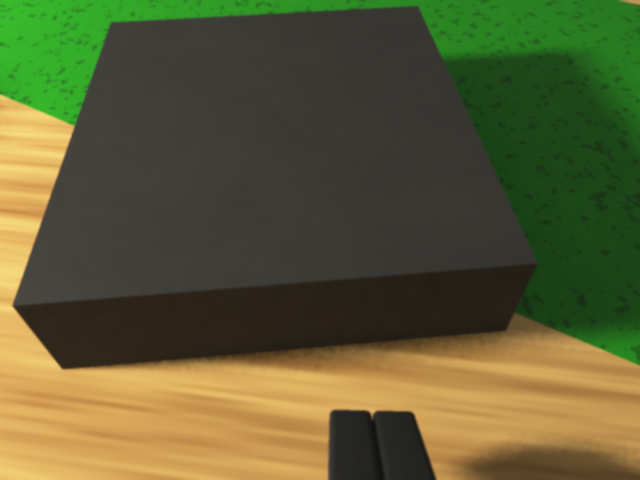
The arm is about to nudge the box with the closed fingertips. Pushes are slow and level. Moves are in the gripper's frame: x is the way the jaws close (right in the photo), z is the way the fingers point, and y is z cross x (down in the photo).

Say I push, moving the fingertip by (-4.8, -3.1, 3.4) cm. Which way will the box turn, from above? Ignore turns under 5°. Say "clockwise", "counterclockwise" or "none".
clockwise
